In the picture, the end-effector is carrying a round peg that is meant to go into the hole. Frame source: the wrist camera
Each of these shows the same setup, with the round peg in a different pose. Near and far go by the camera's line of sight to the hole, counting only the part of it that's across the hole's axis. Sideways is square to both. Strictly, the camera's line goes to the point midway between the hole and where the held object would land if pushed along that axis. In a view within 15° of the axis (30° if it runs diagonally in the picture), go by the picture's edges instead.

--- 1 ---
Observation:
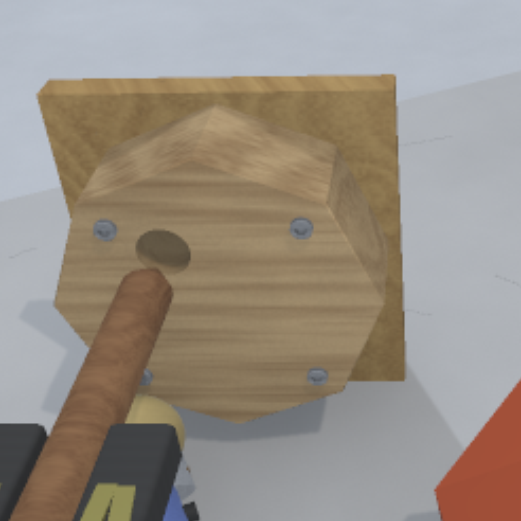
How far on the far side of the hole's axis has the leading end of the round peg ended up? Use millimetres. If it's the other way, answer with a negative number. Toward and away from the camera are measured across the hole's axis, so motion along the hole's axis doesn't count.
0.0
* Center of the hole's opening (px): (163, 252)
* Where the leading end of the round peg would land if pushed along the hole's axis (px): (163, 252)
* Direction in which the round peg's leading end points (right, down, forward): [0.03, -0.57, 0.82]

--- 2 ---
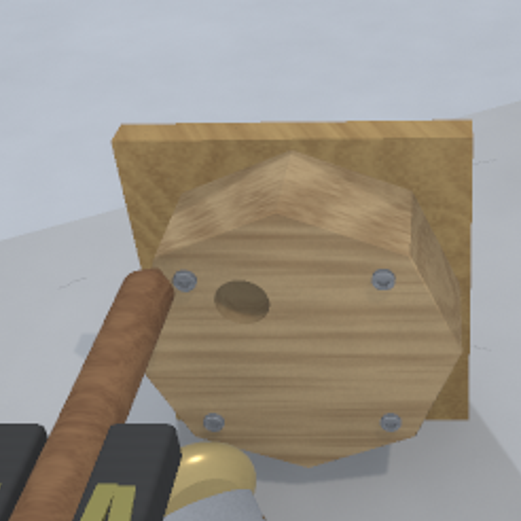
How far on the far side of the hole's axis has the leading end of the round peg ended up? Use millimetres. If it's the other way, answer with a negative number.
-0.7
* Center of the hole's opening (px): (241, 302)
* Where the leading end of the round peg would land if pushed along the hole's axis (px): (156, 272)
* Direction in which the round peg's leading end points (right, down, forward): [0.03, -0.57, 0.82]

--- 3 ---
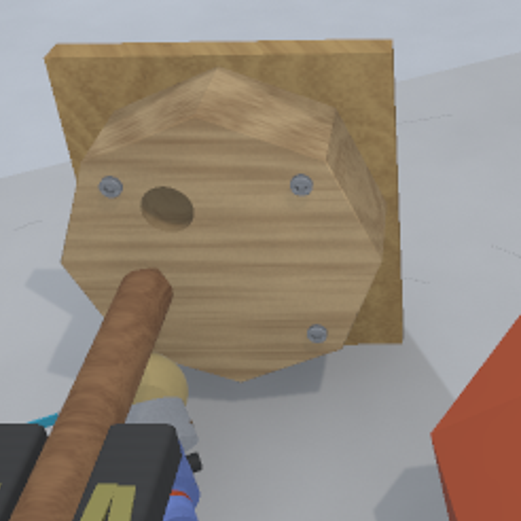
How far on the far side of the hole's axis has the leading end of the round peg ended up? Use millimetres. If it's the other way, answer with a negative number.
+3.5
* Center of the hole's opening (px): (167, 209)
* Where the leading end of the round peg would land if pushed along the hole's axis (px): (174, 226)
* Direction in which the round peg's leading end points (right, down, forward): [0.03, -0.57, 0.82]

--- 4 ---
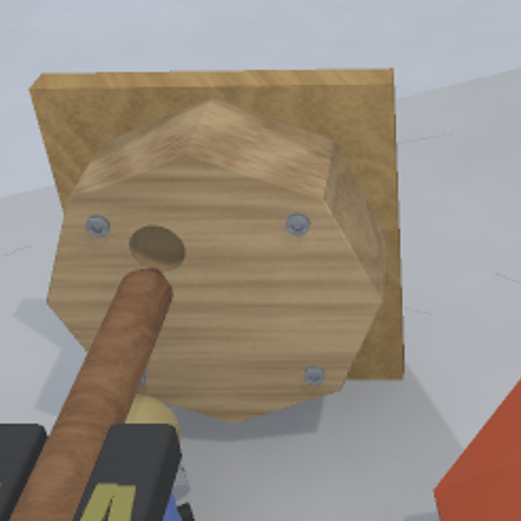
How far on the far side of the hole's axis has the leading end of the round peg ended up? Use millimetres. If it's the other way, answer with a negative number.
+2.1
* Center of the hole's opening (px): (157, 249)
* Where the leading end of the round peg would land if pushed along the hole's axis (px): (160, 259)
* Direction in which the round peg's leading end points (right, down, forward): [0.03, -0.57, 0.82]

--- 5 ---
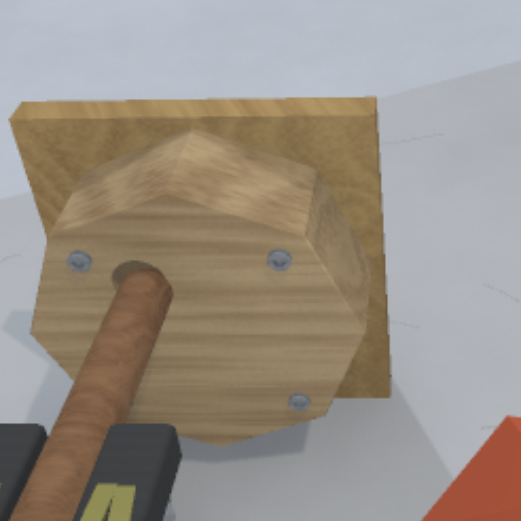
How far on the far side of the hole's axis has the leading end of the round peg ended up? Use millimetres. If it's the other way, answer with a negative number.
-4.5
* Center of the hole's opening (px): (139, 282)
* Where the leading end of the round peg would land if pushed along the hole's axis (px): (155, 270)
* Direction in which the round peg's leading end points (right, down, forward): [0.03, -0.57, 0.82]

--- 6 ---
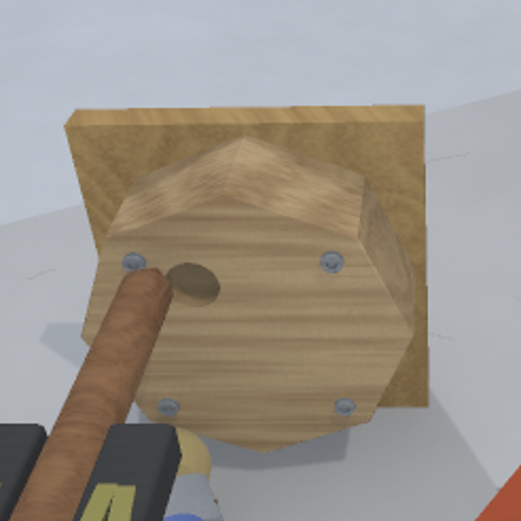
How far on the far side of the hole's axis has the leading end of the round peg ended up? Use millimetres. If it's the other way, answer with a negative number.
-1.9
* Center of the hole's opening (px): (192, 285)
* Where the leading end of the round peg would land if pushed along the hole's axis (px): (157, 265)
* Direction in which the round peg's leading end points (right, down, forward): [0.03, -0.57, 0.82]

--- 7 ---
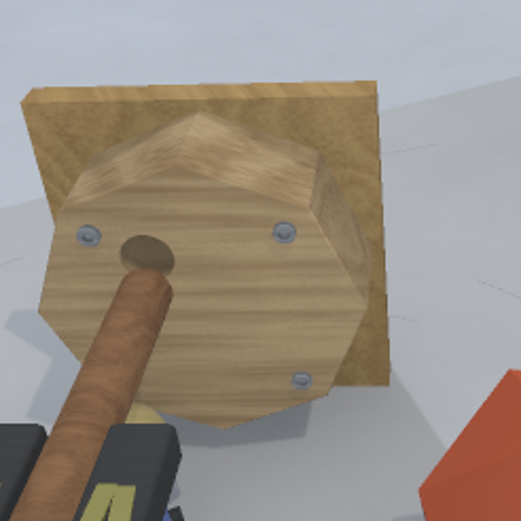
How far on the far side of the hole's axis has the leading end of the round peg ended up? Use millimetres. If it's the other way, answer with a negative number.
-3.0
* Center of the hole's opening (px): (147, 258)
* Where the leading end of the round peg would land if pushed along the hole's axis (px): (163, 252)
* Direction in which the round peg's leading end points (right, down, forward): [0.03, -0.57, 0.82]

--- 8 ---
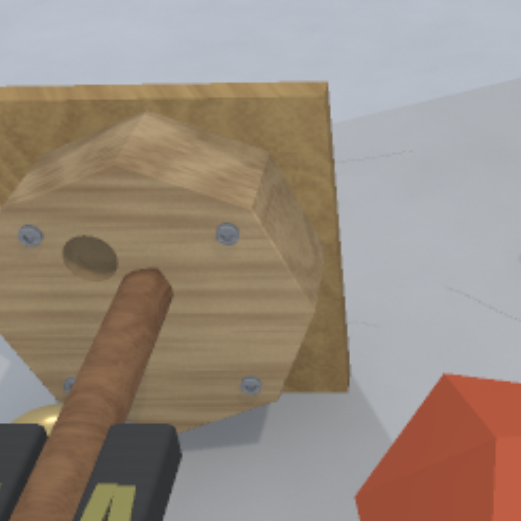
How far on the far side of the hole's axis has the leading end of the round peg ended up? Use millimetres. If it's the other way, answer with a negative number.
-7.6
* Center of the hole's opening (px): (90, 258)
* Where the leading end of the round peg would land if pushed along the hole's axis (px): (160, 259)
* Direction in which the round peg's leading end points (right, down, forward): [0.03, -0.57, 0.82]
